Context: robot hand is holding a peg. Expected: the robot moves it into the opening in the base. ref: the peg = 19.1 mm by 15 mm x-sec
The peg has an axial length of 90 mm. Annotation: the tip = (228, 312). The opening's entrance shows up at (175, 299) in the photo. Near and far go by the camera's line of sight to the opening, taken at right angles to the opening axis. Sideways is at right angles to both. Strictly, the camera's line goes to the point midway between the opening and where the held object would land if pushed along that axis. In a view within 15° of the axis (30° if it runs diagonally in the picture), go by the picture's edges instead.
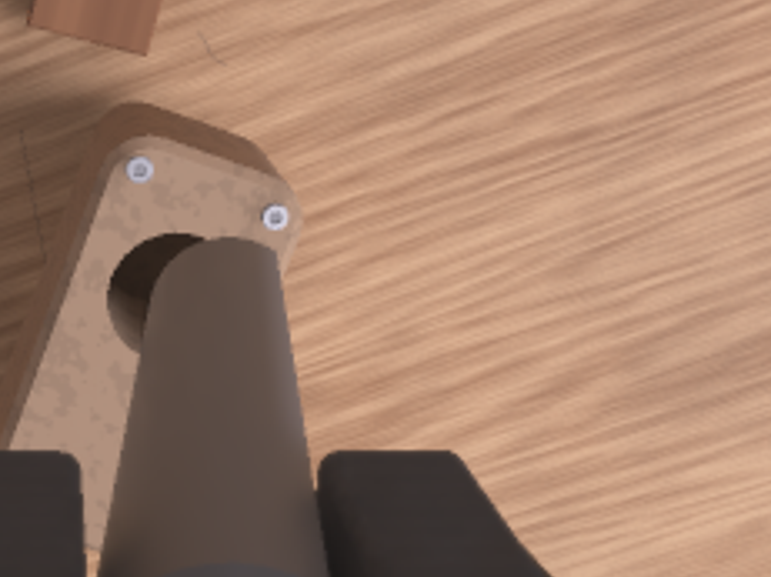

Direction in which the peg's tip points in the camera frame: [0.12, -0.28, 0.95]
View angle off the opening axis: 17.8°
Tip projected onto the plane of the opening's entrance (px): (188, 215)
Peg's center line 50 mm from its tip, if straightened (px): (298, 484)
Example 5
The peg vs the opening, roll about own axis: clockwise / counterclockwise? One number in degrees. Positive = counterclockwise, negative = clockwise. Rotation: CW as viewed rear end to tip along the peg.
19.5
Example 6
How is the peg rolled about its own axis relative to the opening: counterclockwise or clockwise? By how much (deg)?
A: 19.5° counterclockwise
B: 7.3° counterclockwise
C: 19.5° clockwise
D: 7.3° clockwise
A
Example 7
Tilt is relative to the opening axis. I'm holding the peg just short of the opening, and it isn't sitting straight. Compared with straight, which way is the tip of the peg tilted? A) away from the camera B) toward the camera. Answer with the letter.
A
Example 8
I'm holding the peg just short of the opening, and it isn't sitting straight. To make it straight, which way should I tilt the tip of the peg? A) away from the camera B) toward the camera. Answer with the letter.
B
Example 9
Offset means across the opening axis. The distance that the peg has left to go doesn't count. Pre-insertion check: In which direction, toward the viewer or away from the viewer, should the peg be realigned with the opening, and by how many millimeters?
Away from the viewer, 12 mm
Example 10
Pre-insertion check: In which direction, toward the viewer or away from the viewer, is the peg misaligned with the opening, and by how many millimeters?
Toward the viewer, 12 mm
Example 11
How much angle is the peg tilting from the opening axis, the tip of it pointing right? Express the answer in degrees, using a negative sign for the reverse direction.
5.8
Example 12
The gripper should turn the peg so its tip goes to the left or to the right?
So the tip goes to the left.
